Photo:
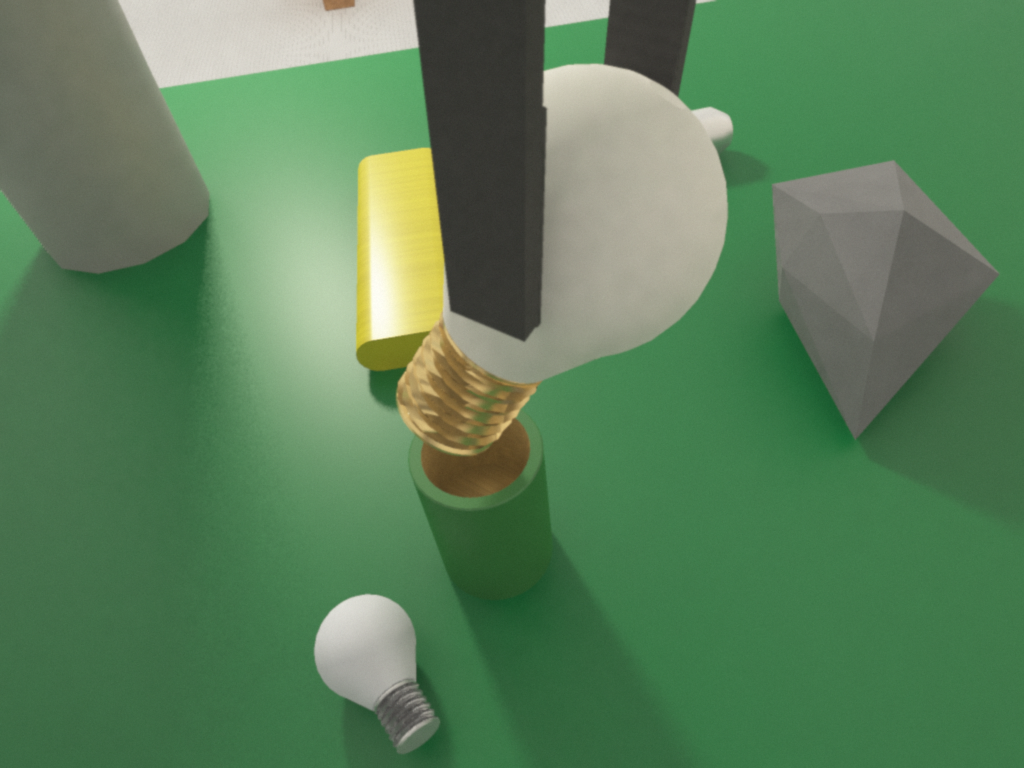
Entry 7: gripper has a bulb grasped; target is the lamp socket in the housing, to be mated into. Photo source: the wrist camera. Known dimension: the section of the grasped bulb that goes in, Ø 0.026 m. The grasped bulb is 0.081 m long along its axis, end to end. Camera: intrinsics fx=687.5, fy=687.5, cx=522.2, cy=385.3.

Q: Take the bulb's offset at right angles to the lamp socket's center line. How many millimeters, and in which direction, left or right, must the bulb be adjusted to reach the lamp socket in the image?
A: 4.6 mm, right
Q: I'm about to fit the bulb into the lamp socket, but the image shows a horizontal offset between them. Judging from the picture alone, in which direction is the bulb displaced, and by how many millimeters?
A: Left, 4.6 mm.
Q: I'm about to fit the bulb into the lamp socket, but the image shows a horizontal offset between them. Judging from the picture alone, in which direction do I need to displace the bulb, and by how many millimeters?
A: Right, 4.6 mm.
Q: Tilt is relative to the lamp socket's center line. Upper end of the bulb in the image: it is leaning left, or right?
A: right
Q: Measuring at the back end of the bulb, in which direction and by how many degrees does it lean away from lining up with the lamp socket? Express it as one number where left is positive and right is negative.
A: -35°
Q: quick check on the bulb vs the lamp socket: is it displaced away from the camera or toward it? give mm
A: away from the camera, 1.4 mm
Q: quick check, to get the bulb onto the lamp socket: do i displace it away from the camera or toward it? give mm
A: toward the camera, 1.4 mm
